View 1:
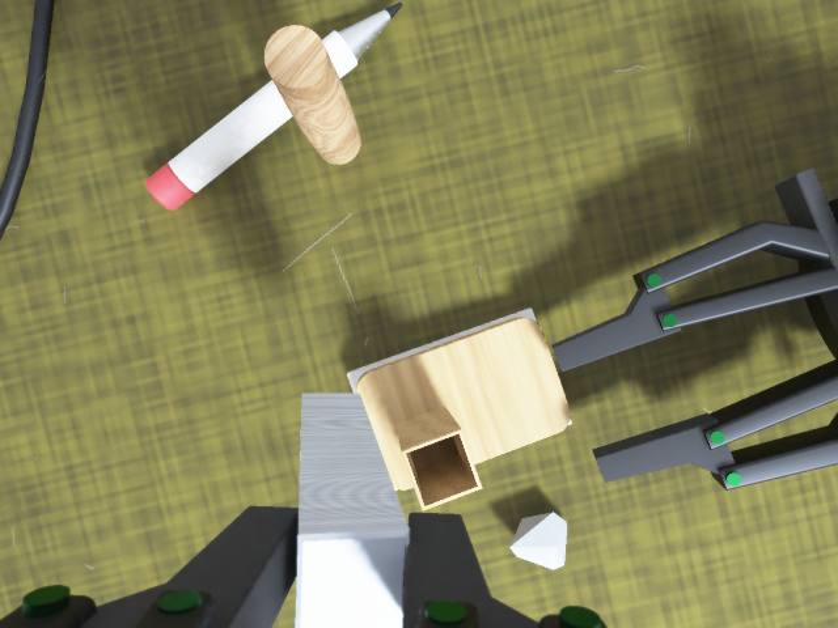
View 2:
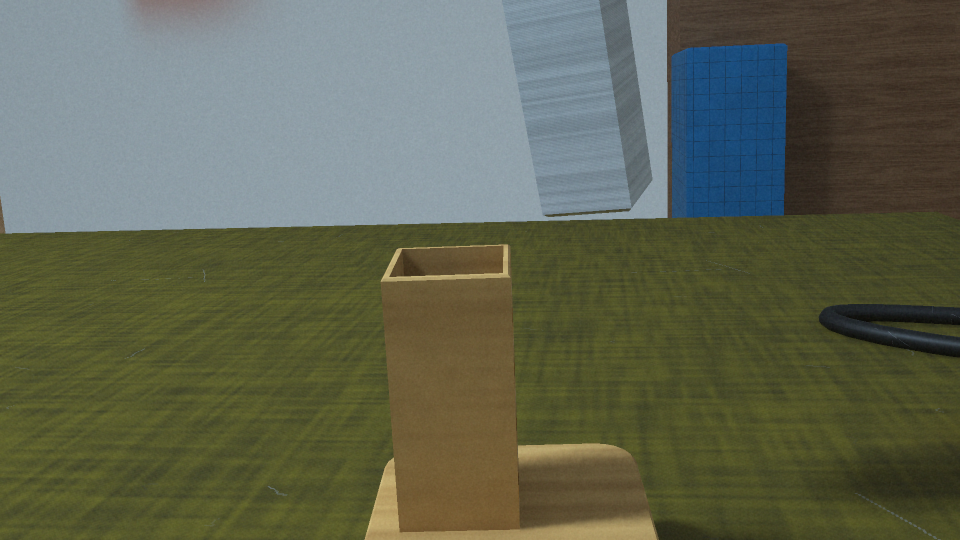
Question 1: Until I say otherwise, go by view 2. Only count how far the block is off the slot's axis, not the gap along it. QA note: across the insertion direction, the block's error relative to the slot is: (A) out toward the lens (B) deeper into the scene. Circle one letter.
B
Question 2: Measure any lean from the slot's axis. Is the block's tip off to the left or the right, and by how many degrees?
The right, 9°
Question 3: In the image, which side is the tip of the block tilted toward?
Right
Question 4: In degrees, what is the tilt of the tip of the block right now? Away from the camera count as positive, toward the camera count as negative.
+5°
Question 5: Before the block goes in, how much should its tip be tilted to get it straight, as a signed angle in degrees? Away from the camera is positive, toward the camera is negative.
-5°
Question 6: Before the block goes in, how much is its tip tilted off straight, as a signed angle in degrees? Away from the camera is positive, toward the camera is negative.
+5°
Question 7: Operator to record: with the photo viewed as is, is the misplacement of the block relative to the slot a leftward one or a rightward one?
Rightward
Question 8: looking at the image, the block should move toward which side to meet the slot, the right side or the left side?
the left side
